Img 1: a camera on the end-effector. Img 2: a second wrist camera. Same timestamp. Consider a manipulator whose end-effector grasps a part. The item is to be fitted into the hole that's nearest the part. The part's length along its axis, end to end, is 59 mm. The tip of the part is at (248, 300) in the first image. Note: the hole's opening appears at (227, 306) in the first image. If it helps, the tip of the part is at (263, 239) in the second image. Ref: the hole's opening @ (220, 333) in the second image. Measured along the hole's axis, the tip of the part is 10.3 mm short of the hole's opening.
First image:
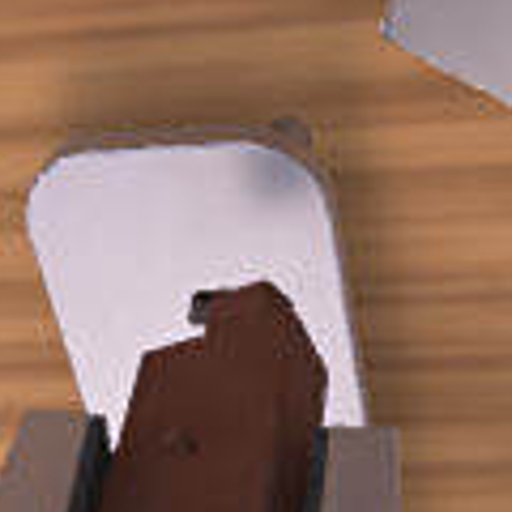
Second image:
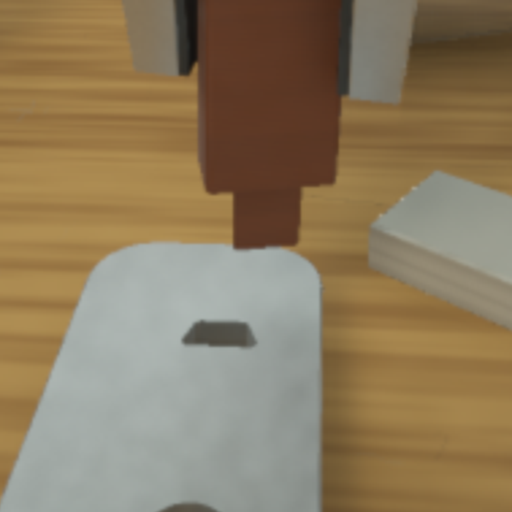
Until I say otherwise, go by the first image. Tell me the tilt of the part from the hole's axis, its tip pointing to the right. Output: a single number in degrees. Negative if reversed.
-3
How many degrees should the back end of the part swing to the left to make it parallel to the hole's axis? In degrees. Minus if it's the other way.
3
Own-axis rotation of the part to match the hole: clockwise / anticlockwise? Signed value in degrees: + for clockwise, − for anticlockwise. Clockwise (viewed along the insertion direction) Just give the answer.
15
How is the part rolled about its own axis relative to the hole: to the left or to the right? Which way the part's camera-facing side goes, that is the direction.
left
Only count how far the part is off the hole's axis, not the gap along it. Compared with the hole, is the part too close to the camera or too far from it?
Too close
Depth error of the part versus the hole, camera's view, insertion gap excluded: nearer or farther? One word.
nearer
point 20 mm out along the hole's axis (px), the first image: (194, 414)
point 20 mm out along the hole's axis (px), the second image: (214, 209)
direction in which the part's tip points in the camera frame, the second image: [-0.01, 0.91, 0.42]
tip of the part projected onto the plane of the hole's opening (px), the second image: (265, 299)
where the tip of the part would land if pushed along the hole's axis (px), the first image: (263, 249)
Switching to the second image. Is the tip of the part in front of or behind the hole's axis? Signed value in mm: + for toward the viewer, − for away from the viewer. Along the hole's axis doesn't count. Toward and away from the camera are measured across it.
-7
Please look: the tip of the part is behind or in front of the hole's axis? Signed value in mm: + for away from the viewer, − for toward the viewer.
7
